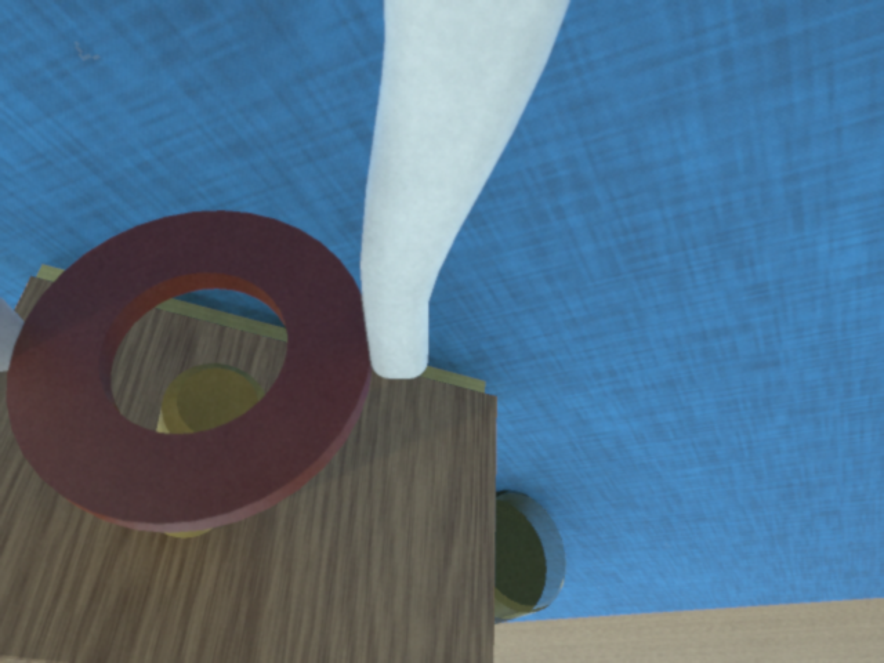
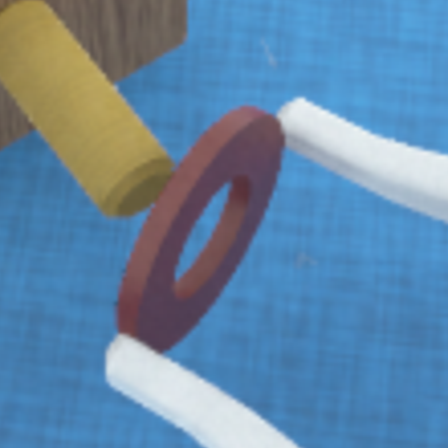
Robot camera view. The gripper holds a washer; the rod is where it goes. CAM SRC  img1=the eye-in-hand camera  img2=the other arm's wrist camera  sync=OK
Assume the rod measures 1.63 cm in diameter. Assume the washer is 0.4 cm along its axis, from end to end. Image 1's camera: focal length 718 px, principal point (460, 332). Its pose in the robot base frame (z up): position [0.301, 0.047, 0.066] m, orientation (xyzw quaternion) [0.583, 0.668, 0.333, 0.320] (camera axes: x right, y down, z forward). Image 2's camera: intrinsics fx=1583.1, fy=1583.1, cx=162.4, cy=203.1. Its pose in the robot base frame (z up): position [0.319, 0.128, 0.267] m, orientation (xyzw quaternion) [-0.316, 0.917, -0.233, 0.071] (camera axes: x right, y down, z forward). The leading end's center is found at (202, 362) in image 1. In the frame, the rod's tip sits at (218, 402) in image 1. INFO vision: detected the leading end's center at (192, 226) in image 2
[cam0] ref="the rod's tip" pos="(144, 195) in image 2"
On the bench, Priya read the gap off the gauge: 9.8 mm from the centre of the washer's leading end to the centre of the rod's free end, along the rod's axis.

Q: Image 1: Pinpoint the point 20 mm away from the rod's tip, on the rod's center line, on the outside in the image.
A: (240, 337)
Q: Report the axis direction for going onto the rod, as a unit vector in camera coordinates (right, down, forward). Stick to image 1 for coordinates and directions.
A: [-0.40, 0.51, 0.76]
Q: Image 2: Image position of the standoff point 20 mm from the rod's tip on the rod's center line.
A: (208, 276)
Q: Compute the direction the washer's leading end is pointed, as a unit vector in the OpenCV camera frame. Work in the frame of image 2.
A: [-0.83, -0.45, 0.33]
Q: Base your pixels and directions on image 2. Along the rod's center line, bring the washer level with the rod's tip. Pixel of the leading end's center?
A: (161, 187)
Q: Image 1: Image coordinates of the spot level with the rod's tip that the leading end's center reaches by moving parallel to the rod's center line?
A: (194, 393)
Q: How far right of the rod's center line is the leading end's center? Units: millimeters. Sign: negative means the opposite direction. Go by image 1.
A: -3.8
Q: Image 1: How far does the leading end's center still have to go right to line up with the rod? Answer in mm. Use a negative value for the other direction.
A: 3.8
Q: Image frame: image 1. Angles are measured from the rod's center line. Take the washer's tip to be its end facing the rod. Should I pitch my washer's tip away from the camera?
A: No.
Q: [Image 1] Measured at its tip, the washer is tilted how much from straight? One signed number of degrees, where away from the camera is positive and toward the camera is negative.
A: +6°
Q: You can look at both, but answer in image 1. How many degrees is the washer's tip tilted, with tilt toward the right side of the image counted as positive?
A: 21°
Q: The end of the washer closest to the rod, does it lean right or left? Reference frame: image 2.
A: It leans left.
